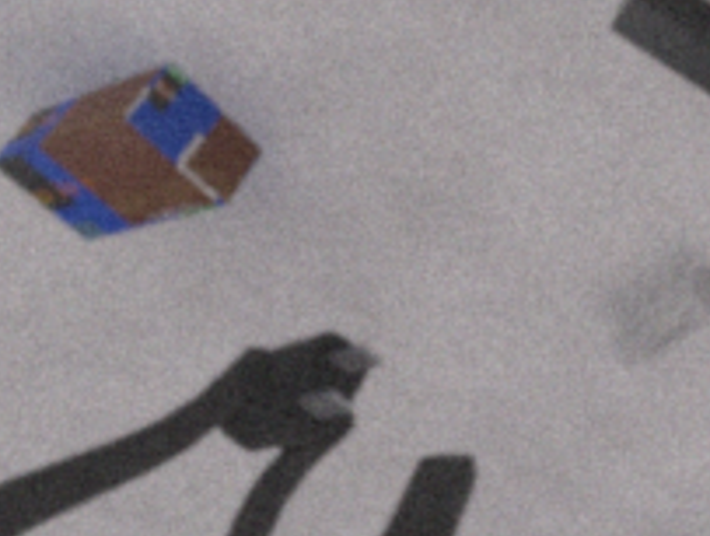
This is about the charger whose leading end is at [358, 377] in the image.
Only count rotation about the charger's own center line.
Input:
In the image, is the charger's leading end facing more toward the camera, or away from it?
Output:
Toward
